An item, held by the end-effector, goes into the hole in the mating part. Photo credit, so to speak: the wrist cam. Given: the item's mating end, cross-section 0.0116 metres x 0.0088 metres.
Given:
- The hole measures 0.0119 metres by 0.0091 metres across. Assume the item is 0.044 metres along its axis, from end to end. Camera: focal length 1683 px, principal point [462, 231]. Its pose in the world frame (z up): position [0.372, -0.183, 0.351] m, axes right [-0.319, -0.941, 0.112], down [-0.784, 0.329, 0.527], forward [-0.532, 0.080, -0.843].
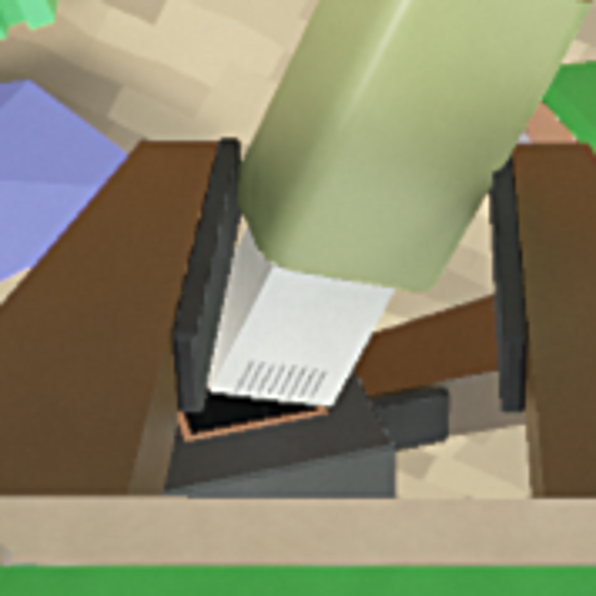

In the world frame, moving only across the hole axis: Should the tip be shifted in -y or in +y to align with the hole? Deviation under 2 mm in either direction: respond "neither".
neither
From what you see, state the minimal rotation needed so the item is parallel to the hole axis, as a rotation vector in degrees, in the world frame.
[1, 2, 25]
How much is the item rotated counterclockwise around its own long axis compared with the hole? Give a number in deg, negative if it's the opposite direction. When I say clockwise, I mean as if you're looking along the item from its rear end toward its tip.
3
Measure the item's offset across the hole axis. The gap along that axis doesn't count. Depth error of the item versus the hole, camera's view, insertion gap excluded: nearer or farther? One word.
nearer
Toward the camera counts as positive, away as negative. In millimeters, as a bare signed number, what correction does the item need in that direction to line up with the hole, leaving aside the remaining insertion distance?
-7
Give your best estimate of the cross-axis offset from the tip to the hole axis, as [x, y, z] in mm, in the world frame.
[0.3, 1.6, -7.1]
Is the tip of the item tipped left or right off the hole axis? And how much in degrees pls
left, 25 degrees
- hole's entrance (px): [246, 402]
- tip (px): [260, 374]
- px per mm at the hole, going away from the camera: 6.3
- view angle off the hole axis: 54 degrees
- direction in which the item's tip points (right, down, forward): [-0.44, 0.78, 0.44]
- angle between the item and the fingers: 90 degrees
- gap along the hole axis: 8 mm
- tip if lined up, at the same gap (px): [242, 330]
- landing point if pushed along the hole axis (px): [264, 448]
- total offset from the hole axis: 7 mm
